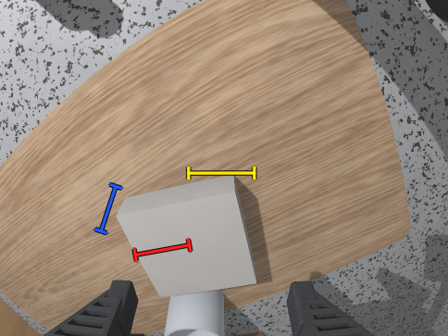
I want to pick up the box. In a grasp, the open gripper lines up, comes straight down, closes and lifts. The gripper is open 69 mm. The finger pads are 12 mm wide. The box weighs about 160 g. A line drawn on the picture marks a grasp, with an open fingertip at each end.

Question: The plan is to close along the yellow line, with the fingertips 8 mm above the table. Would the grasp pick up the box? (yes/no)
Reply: no
